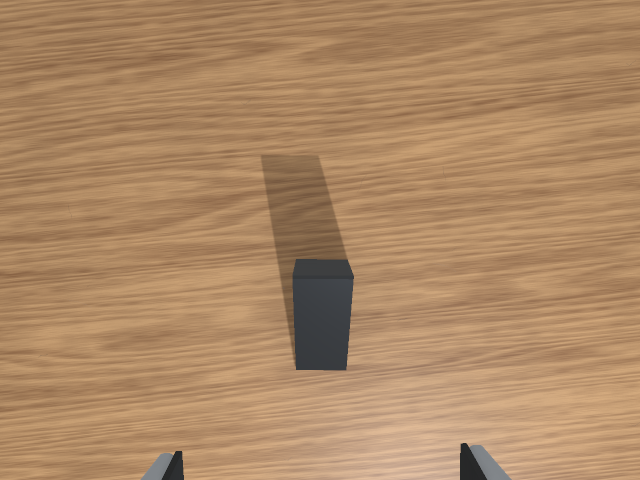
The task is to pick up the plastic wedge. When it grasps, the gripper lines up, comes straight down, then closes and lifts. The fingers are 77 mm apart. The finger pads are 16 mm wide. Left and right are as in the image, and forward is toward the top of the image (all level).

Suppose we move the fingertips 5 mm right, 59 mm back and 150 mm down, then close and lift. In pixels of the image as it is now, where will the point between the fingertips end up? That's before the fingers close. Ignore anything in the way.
[326, 410]

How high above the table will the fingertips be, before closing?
28 mm

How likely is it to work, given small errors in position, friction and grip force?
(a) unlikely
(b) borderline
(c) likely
a

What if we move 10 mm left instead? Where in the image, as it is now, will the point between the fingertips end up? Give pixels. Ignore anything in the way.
[287, 473]

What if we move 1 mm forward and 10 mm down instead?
[321, 447]

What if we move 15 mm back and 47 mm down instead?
[320, 435]
